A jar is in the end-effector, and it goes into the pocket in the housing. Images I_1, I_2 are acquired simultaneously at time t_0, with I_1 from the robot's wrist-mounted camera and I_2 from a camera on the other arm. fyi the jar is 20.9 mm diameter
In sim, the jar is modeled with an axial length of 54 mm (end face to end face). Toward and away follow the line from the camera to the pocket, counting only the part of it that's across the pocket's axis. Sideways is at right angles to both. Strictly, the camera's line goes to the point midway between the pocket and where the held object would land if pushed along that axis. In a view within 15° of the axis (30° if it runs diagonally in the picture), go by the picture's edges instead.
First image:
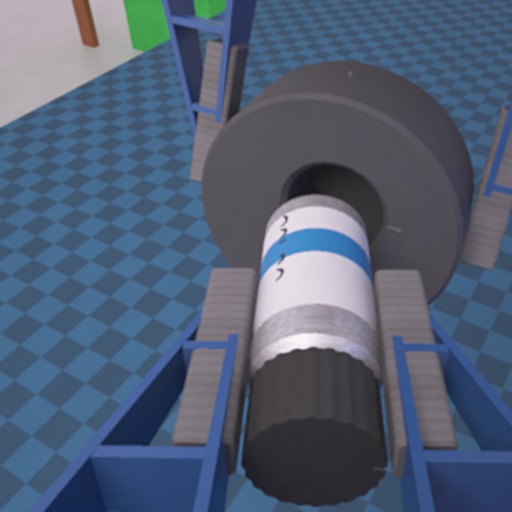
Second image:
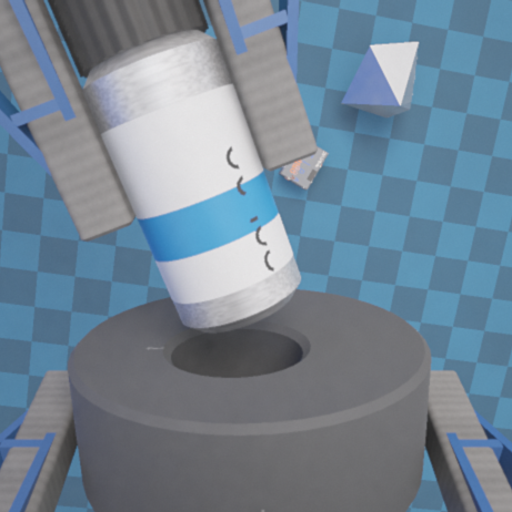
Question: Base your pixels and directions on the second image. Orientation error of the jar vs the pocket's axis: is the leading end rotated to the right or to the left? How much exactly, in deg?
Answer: Right, 19 degrees
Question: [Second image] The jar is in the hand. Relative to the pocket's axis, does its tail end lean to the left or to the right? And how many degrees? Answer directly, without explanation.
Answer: Left, 19 degrees
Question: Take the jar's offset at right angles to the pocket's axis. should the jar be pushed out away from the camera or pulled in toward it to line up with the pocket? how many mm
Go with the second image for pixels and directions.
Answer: pulled in toward the camera, 1.6 mm
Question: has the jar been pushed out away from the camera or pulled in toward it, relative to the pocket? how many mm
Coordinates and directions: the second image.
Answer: pushed out away from the camera, 1.6 mm
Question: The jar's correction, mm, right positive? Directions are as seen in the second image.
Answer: -1.6 mm
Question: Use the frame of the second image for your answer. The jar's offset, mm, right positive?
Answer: 1.6 mm
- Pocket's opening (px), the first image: [332, 212]
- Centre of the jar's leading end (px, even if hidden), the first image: [316, 231]
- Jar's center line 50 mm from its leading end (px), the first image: [314, 440]
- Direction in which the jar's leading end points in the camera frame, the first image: [0.02, -0.53, 0.85]
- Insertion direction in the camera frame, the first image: [0.34, -0.48, 0.81]
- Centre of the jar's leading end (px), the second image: [245, 307]
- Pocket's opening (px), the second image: [236, 345]
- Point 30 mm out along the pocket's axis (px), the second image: [230, 161]
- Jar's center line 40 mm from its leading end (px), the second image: [149, 64]
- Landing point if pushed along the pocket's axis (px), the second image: [246, 341]
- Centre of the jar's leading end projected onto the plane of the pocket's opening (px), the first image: [325, 217]
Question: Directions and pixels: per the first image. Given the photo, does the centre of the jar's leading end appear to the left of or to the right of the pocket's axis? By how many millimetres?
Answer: Left, 0.9 mm
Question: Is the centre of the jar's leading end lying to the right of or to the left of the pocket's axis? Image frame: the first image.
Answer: Left
